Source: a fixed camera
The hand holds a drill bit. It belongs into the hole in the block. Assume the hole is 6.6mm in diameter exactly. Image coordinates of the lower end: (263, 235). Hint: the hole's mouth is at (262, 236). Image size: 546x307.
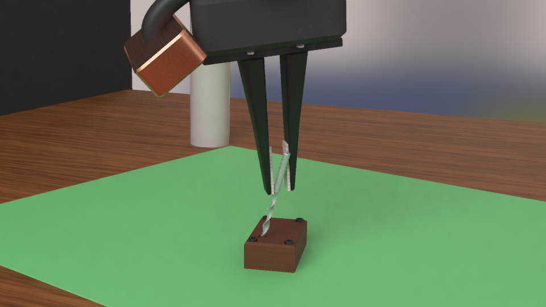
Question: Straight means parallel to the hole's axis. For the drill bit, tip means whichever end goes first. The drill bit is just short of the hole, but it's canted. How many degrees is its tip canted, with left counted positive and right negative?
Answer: +12.7°
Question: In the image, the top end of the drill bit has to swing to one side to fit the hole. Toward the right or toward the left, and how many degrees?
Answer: Toward the left, 12.7°
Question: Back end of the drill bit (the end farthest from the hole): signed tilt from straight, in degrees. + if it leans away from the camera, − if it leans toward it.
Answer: -15.4°
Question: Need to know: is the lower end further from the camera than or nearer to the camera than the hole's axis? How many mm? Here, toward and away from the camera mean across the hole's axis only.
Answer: Hard to tell from this view: somewhere between 7.0 mm nearer and 3.0 mm further. A closer look or another angle would help.
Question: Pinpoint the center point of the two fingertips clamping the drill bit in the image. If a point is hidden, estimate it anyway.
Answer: (279, 190)
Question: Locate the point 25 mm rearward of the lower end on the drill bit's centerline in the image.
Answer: (271, 207)
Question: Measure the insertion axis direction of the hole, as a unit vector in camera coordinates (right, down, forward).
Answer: [-0.02, 0.98, 0.21]
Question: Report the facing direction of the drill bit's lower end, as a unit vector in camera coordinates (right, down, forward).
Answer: [-0.24, 0.86, 0.45]
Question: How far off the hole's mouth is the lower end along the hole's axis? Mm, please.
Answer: 1.8 mm
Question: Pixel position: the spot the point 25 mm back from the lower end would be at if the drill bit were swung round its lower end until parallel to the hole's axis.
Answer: (263, 203)
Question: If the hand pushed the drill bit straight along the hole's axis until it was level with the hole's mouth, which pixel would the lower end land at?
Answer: (263, 237)
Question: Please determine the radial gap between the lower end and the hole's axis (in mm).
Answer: 3.6
